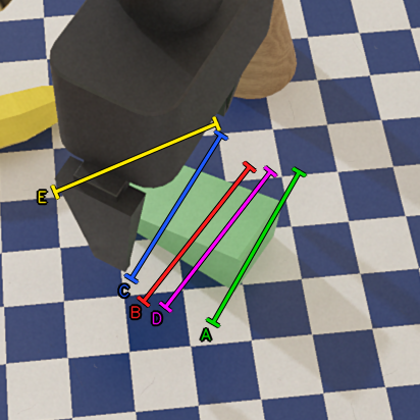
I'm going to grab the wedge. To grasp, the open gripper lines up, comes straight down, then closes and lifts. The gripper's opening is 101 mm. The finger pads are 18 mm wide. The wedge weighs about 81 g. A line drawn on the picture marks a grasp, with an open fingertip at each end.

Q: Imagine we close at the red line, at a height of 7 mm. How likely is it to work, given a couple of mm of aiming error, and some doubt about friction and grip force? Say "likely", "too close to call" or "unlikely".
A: likely
